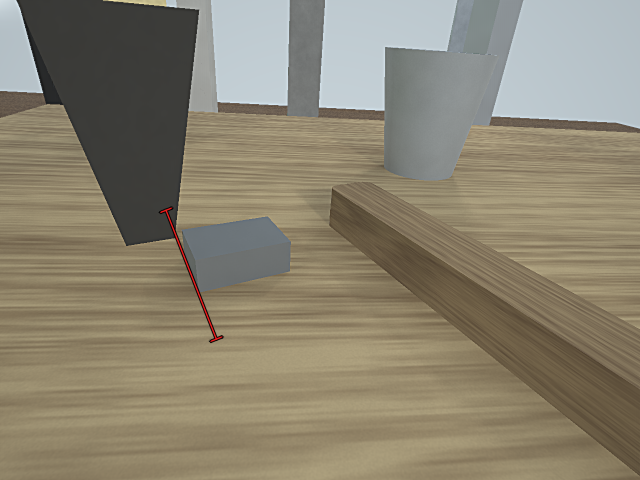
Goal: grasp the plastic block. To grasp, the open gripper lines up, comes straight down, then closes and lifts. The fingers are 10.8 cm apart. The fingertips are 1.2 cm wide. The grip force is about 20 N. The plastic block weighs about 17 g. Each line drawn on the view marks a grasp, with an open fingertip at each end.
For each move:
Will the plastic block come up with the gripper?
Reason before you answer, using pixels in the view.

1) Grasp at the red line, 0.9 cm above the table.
Open fingertips: [166, 210] and [216, 339]
Way in: clear.
The fingers overlap it by 0.7 cm from their tips.
Width at the pads: 2.7 cm
Once gripped, the pads press on it head-on.
Weight: about 17 g
Center of mass: [236, 250], 2.0 cm horizontally from the middle of where it's gripped
The pads can hold that.
Answer: Yes
